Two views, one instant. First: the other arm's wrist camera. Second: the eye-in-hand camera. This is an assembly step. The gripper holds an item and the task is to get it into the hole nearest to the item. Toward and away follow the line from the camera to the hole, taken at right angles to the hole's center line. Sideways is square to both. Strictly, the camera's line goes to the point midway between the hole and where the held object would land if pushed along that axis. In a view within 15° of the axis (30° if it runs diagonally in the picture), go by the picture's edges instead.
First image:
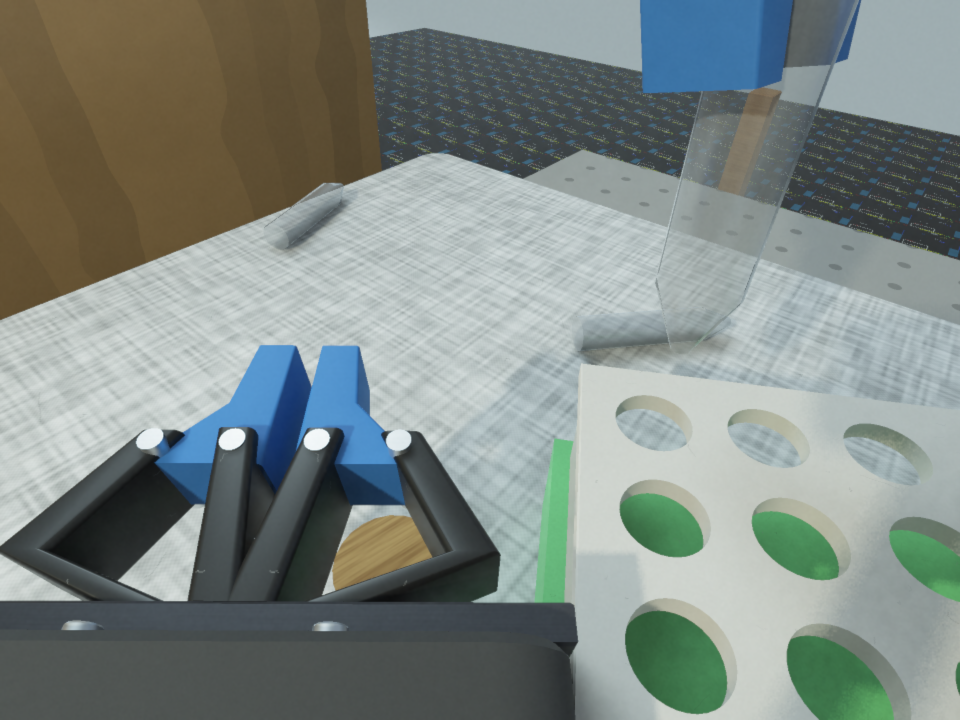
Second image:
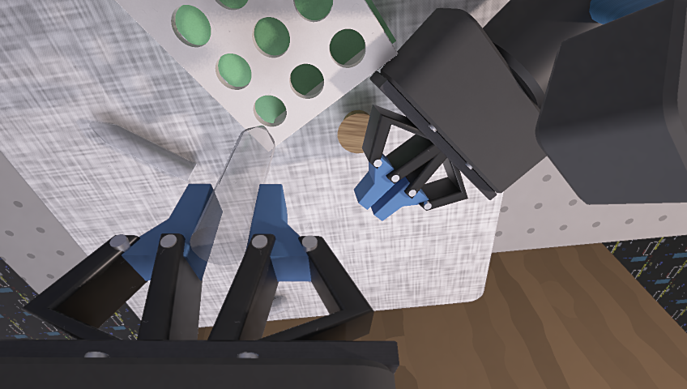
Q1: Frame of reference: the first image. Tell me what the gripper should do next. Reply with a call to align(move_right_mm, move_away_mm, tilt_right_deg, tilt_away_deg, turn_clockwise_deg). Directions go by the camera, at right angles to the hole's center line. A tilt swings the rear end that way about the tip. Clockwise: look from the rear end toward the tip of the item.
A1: align(-0.2, -0.4, 2, 0, 0)
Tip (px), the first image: (680, 347)
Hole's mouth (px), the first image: (653, 421)
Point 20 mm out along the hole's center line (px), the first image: (674, 360)
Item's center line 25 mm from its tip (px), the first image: (712, 244)
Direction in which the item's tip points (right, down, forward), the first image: [-0.01, 0.77, 0.64]
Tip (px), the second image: (262, 129)
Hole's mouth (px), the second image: (270, 111)
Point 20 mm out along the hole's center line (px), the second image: (264, 126)
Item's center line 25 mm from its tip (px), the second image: (252, 154)
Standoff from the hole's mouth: 23 mm
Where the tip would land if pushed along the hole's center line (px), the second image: (269, 111)
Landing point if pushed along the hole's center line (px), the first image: (654, 421)
